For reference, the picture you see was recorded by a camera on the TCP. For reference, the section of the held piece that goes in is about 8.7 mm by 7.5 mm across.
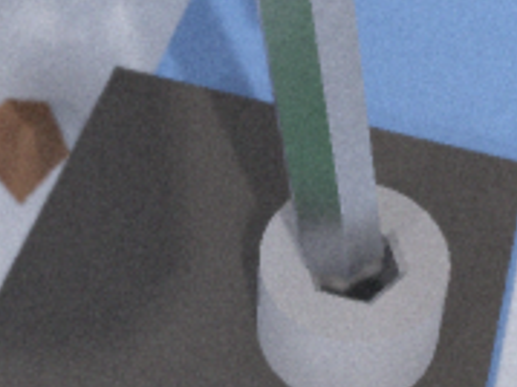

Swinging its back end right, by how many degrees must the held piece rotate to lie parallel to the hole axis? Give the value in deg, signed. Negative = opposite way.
8.2
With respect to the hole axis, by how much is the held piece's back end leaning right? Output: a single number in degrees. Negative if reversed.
-8.2
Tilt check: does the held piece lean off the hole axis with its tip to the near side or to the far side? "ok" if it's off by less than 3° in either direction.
ok
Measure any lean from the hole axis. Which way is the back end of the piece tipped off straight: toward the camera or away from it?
The back end is tipped toward the camera.
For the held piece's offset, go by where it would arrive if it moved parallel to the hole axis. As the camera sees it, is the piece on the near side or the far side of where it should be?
the far side
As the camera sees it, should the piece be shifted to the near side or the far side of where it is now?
the near side
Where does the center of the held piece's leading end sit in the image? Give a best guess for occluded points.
[340, 245]
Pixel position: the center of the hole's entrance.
[354, 257]
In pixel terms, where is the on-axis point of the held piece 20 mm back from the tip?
[320, 112]
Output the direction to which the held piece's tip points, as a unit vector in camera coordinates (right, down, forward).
[0.10, 0.75, 0.66]
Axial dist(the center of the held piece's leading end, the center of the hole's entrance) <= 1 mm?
yes
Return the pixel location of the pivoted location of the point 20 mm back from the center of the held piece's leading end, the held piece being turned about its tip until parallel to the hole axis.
[353, 109]
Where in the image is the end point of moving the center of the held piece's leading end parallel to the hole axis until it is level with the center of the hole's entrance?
[339, 249]
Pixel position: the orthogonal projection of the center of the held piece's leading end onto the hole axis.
[355, 253]
